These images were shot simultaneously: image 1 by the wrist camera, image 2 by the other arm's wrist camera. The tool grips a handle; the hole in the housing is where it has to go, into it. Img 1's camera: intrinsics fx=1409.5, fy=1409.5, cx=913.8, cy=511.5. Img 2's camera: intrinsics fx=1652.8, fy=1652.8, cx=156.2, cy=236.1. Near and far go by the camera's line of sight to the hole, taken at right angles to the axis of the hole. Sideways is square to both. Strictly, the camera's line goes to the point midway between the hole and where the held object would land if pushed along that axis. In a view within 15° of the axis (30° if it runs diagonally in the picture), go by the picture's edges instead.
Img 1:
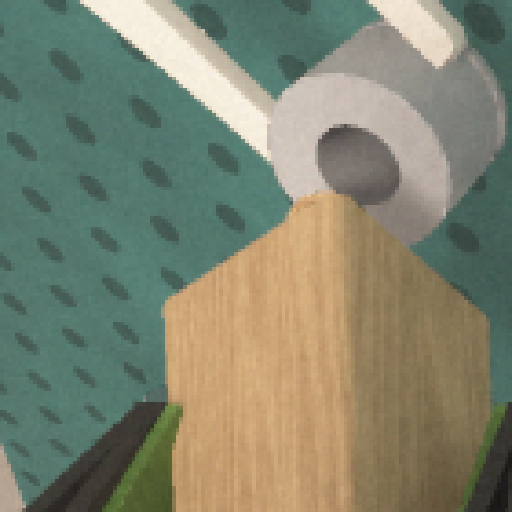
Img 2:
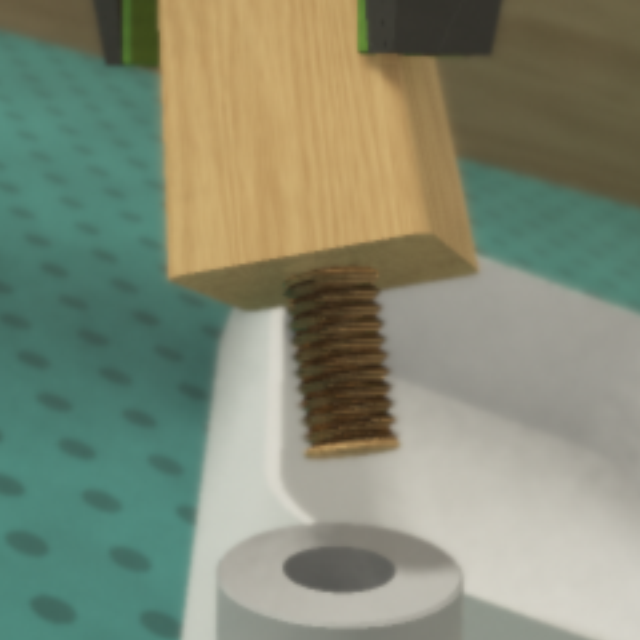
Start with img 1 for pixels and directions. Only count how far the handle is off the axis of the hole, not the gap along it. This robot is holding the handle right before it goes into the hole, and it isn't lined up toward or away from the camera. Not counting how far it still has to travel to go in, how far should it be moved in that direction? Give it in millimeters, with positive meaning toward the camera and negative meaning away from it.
+1.3 mm
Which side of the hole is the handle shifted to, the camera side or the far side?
The far side, 1.3 mm.
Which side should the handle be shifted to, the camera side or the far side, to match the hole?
The camera side, 1.3 mm.
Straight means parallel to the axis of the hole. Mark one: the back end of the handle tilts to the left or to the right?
right
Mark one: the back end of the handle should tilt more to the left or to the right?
left
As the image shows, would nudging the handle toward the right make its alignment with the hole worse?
Yes
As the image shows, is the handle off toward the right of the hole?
Yes
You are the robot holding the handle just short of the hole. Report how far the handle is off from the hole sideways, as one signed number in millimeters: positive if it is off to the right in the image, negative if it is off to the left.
+2.2 mm
